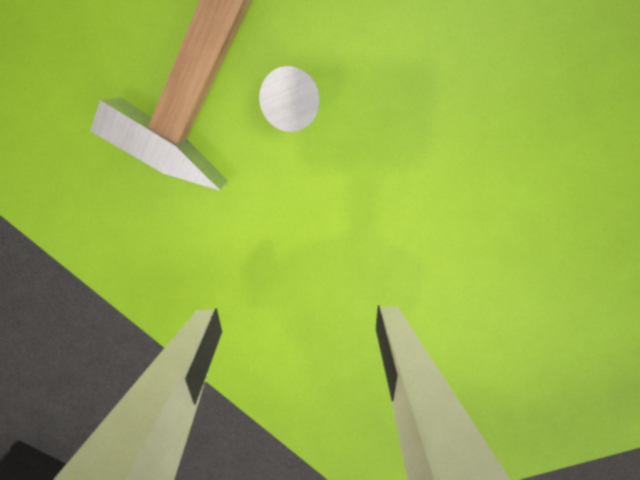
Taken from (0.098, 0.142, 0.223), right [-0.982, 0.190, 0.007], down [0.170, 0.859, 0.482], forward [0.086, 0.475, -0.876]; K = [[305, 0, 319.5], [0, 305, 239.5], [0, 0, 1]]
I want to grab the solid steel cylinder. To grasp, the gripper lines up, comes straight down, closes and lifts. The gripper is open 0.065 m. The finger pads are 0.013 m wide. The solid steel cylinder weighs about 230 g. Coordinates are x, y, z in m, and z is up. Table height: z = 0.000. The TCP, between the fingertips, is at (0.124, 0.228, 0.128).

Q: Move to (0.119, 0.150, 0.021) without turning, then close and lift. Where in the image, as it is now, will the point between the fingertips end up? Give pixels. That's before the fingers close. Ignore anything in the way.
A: (286, 94)

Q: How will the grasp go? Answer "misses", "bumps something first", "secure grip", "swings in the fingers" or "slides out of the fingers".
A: secure grip

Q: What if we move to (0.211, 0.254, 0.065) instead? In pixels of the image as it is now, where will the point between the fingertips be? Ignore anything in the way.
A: (182, 298)

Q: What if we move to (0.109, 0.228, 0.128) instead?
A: (332, 313)

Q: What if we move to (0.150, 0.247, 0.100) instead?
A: (261, 314)

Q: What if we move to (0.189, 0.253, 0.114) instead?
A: (186, 353)

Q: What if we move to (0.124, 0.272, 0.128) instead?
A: (318, 385)

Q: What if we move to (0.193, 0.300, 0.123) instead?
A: (206, 424)

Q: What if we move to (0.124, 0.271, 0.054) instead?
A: (317, 288)

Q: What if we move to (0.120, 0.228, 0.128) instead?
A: (307, 317)
